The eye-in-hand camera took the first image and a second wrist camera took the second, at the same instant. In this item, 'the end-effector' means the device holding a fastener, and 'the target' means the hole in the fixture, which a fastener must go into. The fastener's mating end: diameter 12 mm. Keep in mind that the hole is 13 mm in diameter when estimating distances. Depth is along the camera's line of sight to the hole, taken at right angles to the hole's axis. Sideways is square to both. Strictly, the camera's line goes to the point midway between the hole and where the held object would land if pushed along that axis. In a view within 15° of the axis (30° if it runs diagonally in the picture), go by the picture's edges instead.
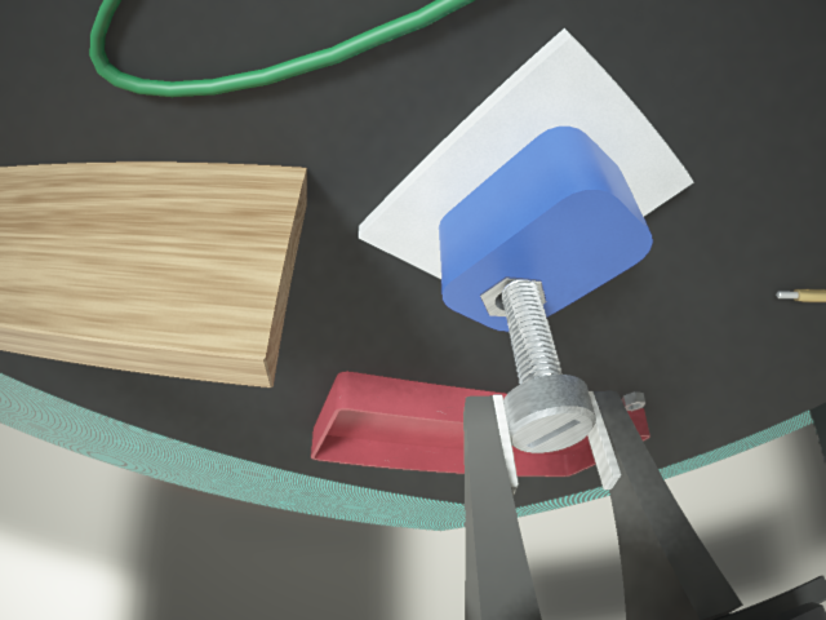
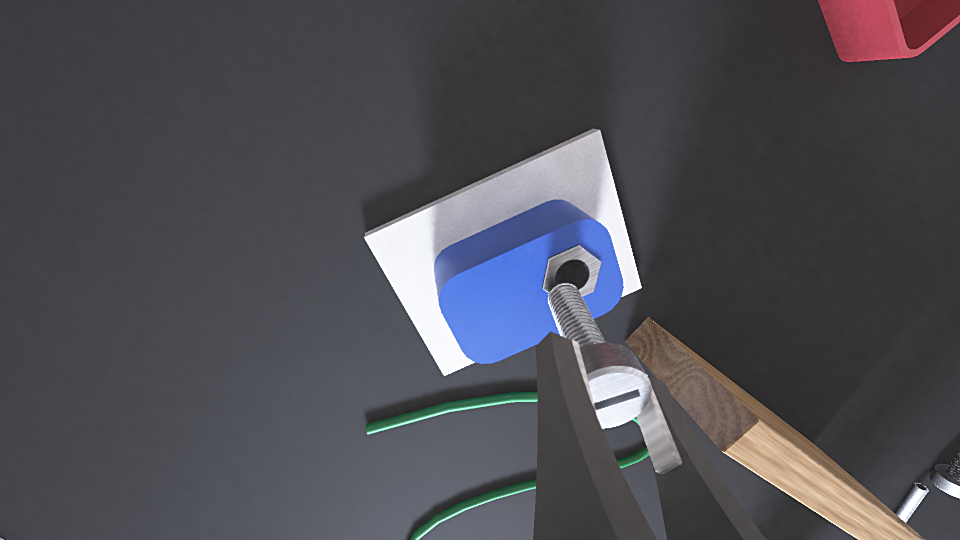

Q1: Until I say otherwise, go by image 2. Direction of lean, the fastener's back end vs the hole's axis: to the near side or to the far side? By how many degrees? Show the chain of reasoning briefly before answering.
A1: Tip at (563, 296)
30 mm back along its center line: (587, 351)
If it were straight, that would be at (597, 340)
The difference has a component of 3.3 px to the far side
At about 2.66 px/mm, that's 3.3 / 2.66 = 1.2 mm
Its back end leans asin(1.2 / 30) = 2° that way, so its tip points to the near side
=> 2° to the far side

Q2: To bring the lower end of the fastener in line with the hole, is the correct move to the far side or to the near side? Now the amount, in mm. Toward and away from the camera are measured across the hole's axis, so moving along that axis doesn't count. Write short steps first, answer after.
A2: Image 2: tip at (563, 296), hole at (572, 276)
Image 1: tip at (519, 292), hole at (514, 300)
Let g be the gap along the axis, d the offset away from image 2's camera, and s the offset to the right in image 2
s ≈ -7.1 mm
In image 2 it looks 3.2 mm out along the axis: 0.53 g + 0.85 d + 0.04 s = 3.2
In image 1 it looks -2.1 mm out along the axis: 0.82 g - 0.34 d + 0.46 s = -2.1
Solving: g = 2.5 mm, d = 2.6 mm
=> 2.6 mm to the near side

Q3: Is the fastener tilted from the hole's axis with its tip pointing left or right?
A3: Right
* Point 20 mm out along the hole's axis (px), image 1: (522, 353)
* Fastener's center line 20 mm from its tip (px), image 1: (532, 341)
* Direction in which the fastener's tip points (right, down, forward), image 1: [-0.02, -0.73, 0.69]
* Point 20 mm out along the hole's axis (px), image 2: (595, 301)
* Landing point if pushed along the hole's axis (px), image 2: (560, 293)
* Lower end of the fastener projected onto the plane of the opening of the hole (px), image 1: (518, 286)
